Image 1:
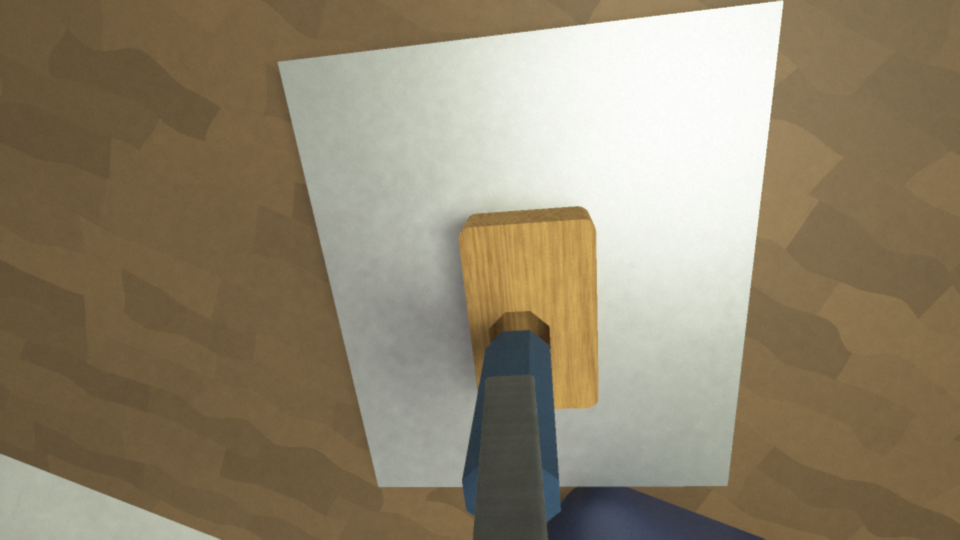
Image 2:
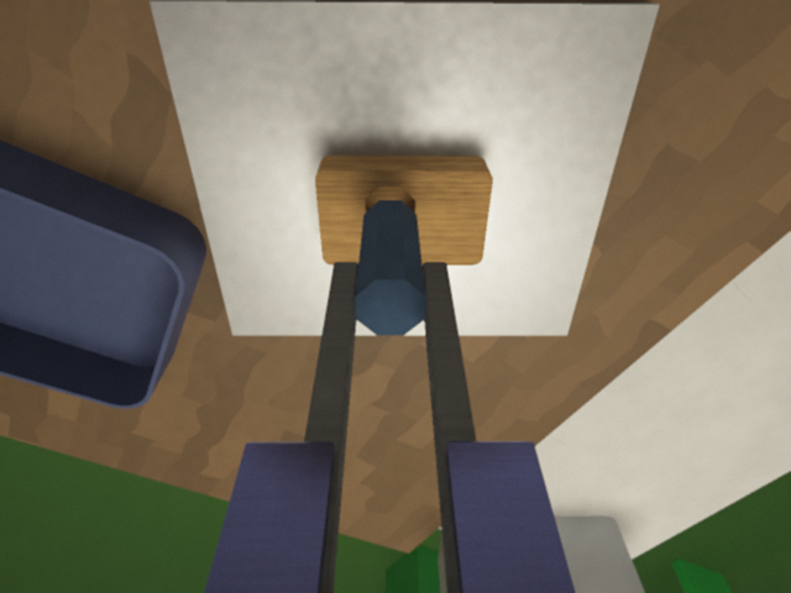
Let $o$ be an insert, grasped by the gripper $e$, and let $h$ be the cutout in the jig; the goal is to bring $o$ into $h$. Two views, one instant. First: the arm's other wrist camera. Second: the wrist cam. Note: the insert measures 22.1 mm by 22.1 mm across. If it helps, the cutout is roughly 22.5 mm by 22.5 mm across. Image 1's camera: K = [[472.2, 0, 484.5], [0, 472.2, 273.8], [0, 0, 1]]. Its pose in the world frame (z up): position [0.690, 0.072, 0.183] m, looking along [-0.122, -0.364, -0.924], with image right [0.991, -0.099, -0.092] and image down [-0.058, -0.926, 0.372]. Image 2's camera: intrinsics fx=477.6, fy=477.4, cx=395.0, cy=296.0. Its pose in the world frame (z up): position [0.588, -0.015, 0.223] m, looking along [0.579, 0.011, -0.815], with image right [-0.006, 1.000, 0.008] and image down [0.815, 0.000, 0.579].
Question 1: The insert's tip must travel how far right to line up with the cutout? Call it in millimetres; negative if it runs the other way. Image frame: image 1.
0.1

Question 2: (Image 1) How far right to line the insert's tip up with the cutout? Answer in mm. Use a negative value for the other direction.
0.1
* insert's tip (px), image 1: (518, 358)
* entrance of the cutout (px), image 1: (519, 338)
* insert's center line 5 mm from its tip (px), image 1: (518, 366)
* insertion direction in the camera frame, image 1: [0.09, -0.37, 0.92]
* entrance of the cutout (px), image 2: (390, 210)
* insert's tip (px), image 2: (390, 224)
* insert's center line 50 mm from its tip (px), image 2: (390, 292)
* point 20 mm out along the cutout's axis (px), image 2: (390, 231)
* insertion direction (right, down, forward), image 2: [-0.01, -0.58, 0.82]
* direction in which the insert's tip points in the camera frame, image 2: [-0.01, -0.58, 0.82]
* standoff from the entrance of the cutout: 14.0 mm
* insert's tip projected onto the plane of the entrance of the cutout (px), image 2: (390, 210)
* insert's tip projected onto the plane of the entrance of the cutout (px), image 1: (519, 338)
